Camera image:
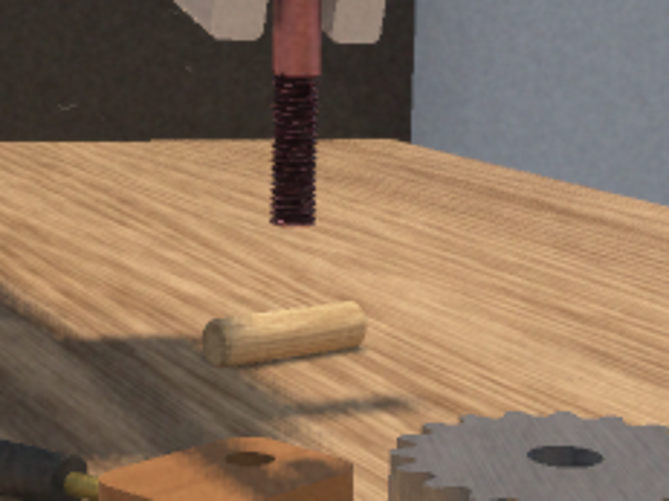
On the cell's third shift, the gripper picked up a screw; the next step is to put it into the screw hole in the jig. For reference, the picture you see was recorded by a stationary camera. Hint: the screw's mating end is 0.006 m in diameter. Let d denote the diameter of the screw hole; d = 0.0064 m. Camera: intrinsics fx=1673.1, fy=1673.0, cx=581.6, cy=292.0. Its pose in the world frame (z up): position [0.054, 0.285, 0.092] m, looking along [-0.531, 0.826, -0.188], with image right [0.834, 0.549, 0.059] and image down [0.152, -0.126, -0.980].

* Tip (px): x=292, y=223
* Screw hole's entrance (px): x=249, y=458
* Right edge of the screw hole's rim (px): x=274, y=459
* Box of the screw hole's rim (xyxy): [224, 451, 274, 466]
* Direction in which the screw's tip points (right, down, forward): [-0.06, 0.97, 0.22]
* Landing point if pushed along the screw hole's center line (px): x=286, y=455
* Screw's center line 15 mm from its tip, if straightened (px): x=295, y=105
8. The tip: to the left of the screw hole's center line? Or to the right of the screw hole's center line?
Right
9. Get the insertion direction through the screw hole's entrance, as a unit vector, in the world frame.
[0.00, 0.00, -1.00]
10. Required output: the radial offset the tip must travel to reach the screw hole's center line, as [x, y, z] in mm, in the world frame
[-2.2, -4.5, 0.0]
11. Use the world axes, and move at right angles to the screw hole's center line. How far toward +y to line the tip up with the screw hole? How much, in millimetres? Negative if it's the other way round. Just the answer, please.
-4.5
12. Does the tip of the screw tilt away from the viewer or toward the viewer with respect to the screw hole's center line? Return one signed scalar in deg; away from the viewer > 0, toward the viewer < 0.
2
